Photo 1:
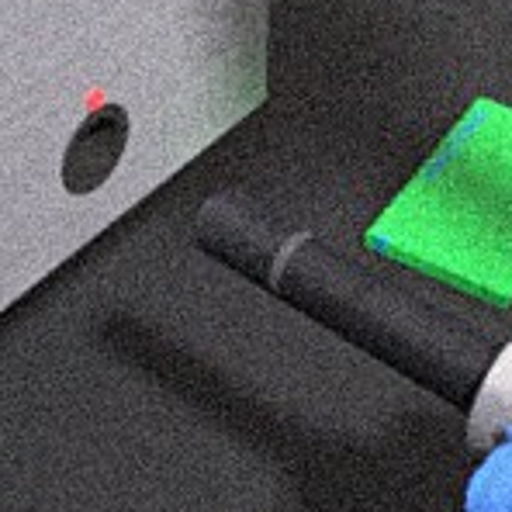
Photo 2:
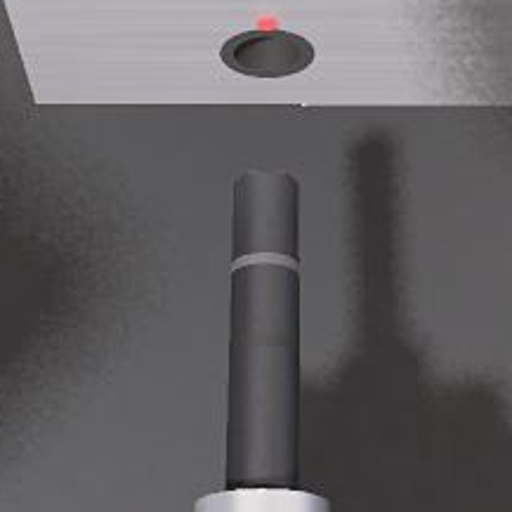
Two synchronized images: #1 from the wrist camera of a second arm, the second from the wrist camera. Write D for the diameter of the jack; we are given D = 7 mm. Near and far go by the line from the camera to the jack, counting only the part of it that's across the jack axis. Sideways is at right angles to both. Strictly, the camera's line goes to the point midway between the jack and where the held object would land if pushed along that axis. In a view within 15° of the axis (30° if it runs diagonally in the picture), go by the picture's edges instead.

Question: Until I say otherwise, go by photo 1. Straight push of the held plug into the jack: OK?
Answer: Yes. It's lined up and straight, so slide it straight in.
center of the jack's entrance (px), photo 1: (95, 149)
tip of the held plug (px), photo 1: (209, 216)
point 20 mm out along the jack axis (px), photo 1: (261, 247)
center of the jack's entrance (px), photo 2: (267, 54)
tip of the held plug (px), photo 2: (266, 177)
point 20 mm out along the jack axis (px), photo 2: (265, 234)
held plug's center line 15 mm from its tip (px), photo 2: (264, 329)
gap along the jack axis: 14.1 mm
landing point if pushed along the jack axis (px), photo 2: (267, 54)
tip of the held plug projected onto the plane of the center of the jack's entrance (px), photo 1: (95, 149)
